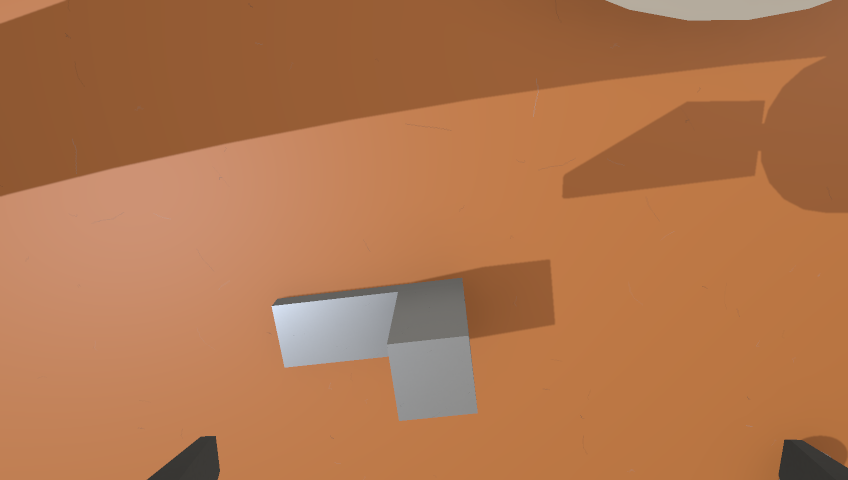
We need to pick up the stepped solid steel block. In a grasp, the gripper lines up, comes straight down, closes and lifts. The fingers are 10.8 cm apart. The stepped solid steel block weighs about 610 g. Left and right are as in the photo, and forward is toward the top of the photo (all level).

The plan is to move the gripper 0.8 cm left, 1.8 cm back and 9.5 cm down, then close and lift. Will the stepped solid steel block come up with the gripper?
No
